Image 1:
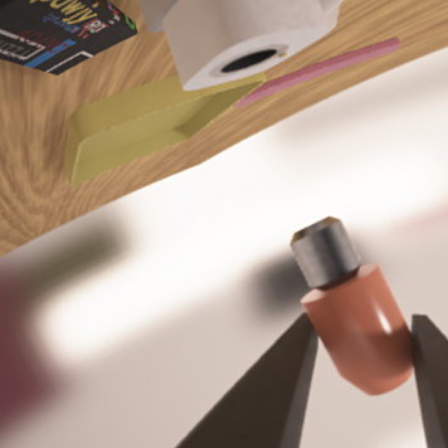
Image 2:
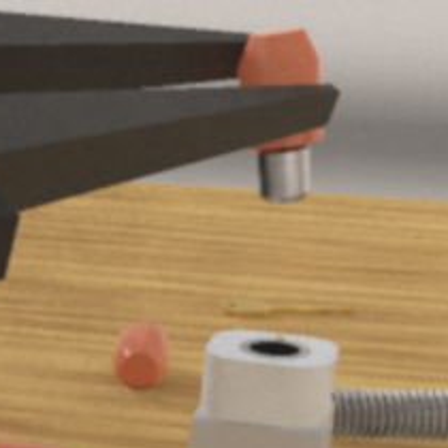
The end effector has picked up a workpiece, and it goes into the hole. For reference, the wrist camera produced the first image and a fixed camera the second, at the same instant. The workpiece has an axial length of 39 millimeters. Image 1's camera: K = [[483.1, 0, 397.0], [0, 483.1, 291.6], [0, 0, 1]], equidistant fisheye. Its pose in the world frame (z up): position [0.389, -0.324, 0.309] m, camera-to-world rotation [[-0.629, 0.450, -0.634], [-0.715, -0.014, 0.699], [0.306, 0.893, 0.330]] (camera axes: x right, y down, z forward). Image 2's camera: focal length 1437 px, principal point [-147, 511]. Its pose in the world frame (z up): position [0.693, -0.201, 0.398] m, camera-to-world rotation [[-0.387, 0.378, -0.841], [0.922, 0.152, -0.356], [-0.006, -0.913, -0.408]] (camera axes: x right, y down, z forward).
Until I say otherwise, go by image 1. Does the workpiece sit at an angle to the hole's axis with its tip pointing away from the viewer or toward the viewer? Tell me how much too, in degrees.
7° away
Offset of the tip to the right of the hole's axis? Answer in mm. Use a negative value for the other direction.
0.9
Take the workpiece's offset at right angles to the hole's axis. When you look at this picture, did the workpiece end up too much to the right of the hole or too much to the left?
right
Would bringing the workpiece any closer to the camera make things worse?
Yes
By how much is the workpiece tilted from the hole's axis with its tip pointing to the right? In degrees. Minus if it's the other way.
-5
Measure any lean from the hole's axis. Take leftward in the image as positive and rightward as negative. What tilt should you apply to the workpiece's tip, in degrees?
-5°
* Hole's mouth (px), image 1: [249, 60]
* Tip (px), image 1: [311, 223]
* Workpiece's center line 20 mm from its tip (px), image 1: [351, 306]
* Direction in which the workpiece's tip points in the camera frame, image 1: [-0.41, -0.89, -0.22]
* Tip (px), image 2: [285, 200]
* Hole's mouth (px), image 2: [274, 348]
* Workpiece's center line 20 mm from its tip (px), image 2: [281, 116]
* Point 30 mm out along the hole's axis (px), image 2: [288, 231]
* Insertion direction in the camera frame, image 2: [0.01, 0.91, 0.41]
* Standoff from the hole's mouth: 37.6 mm
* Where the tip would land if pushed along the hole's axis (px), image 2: [268, 348]
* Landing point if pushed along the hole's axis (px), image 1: [252, 58]
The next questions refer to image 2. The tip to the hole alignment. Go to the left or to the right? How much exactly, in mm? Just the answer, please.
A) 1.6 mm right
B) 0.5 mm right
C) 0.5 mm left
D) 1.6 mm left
A
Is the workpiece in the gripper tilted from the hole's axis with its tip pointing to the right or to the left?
Right
